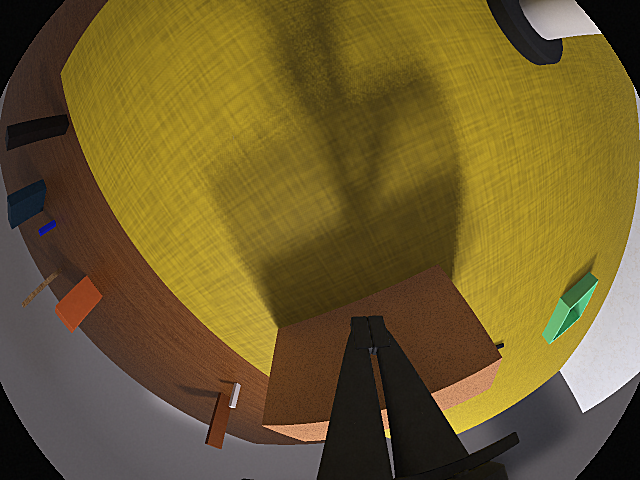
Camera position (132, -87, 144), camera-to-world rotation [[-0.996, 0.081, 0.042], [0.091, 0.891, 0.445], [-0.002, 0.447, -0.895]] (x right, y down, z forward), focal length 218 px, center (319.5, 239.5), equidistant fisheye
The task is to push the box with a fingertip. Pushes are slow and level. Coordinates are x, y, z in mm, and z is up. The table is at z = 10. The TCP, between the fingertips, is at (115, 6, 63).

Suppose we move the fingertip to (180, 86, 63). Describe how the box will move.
It slides, and turns counterclockwise by about 15° (seen from above).

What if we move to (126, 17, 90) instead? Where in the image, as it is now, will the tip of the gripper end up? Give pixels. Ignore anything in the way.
(351, 374)

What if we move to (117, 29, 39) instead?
(356, 317)

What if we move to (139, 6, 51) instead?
(322, 309)

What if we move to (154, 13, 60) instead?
(299, 329)

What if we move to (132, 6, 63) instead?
(335, 323)

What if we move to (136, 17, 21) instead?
(327, 290)

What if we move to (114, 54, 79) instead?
(367, 383)
